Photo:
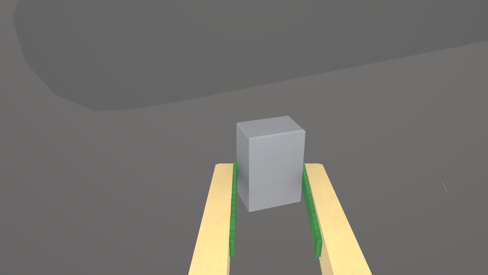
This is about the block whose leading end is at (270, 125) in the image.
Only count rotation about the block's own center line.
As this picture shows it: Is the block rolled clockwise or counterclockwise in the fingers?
counterclockwise

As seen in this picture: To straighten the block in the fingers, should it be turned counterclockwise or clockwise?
clockwise

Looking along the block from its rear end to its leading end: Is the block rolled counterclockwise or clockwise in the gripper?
clockwise
